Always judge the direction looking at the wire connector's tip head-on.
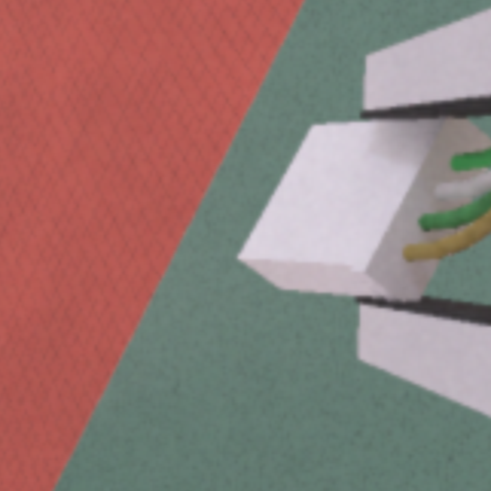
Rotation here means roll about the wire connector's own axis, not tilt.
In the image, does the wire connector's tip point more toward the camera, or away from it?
away
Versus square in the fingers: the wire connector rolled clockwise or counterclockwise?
counterclockwise
